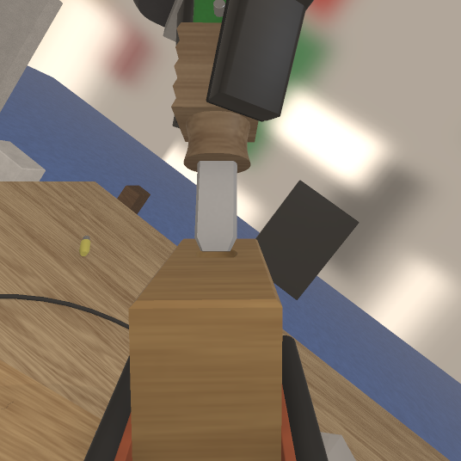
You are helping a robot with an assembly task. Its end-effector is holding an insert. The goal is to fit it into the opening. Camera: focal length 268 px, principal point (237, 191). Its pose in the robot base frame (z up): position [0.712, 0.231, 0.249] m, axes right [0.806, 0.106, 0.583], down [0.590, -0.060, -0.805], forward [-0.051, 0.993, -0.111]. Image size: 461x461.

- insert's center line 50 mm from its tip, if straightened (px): (214, 7)
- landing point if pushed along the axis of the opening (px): (215, 256)
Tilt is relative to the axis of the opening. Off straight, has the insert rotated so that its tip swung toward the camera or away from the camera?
Toward the camera
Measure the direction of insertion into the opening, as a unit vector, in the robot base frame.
[0.59, 0.00, -0.81]
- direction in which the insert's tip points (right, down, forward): [0.00, 0.97, -0.25]
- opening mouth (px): (216, 253)
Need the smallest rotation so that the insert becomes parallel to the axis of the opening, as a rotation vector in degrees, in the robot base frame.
[14, 2, 10]
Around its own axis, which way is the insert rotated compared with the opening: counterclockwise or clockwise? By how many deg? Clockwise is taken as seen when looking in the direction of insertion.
clockwise, 0.1 degrees
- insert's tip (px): (215, 251)
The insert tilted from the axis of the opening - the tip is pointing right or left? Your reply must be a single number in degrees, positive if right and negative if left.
-1.6
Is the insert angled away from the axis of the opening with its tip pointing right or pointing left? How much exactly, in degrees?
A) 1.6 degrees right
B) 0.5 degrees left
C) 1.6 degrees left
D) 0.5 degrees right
C
